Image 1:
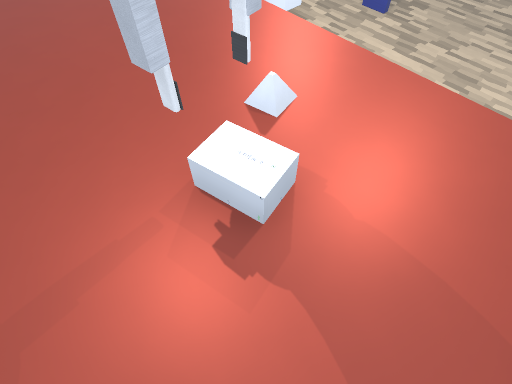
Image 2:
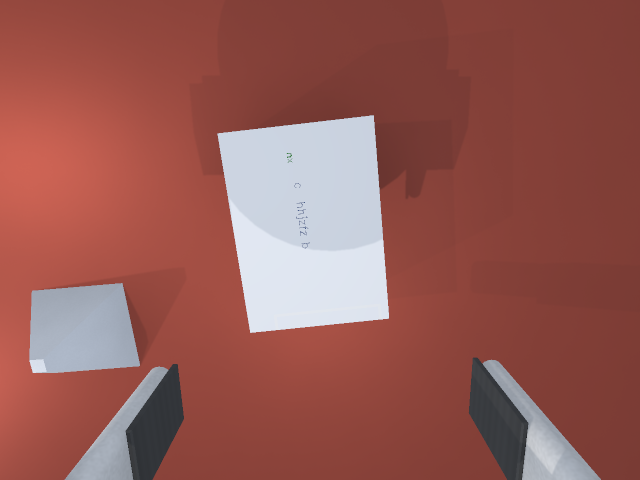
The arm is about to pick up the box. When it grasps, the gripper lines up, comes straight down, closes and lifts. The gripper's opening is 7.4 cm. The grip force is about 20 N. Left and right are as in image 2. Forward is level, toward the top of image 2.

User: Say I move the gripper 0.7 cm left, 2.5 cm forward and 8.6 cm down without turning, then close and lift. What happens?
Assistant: It's held firmly, and lifts cleanly.

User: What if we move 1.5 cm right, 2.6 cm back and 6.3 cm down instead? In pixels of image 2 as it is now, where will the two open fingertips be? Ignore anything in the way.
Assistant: (271, 356) and (442, 353)

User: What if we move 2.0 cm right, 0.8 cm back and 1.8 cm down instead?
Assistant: (269, 377) and (510, 372)

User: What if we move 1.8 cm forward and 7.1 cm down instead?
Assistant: (237, 252) and (409, 248)

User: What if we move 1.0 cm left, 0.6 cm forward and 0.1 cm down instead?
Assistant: (142, 369) and (432, 363)

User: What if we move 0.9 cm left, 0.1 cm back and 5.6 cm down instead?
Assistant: (210, 308) and (393, 304)

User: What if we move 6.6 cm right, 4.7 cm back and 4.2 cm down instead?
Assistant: (396, 431) and (585, 428)
